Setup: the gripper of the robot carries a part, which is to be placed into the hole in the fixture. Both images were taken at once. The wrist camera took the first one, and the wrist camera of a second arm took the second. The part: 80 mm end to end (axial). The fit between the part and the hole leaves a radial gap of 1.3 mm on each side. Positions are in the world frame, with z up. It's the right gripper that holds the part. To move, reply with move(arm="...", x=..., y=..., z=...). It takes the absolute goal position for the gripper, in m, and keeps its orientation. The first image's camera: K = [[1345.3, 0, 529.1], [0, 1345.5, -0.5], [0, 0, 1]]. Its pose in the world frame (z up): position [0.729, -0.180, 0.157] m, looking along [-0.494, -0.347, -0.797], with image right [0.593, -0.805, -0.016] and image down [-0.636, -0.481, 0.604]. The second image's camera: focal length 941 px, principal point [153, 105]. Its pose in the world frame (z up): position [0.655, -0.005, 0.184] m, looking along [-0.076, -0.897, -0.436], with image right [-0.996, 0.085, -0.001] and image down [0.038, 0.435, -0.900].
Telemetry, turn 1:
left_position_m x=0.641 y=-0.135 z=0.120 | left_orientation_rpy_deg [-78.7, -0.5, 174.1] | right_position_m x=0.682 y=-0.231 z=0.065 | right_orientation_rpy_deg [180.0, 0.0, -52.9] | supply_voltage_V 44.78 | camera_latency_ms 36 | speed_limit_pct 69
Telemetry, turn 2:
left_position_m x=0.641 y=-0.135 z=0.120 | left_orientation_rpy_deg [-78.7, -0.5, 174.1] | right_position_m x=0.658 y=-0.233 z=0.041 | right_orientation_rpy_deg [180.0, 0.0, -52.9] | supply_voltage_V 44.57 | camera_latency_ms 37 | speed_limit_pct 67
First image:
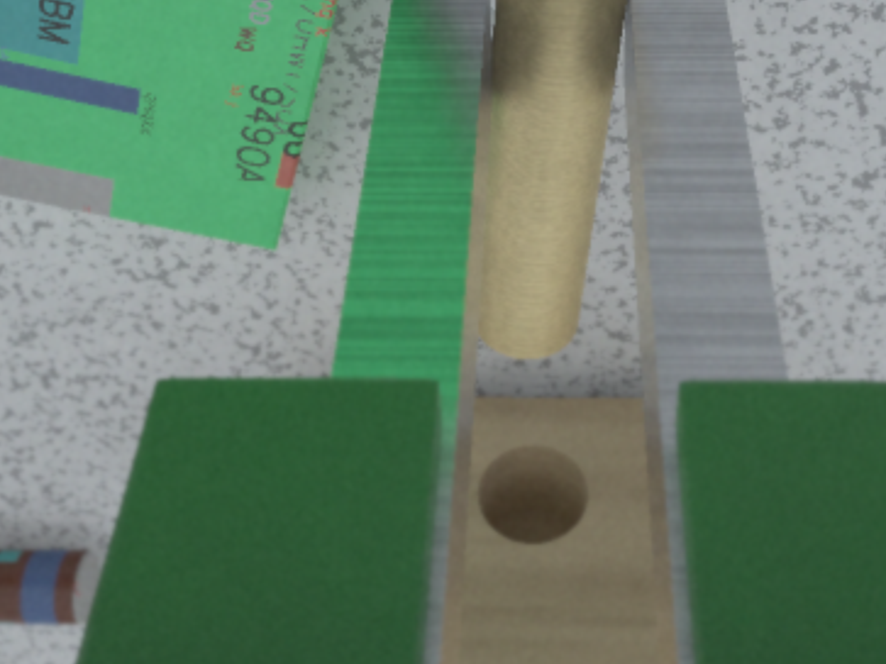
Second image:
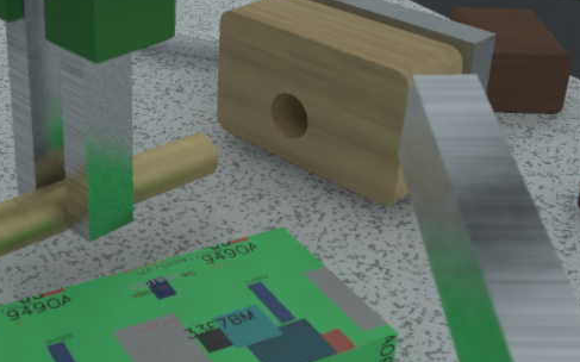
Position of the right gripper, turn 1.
x=0.682 y=-0.231 z=0.065
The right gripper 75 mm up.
move(arm="right", x=0.658, y=-0.233, z=0.116)
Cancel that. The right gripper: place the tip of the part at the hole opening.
move(arm="right", x=0.626, y=-0.258, z=0.040)
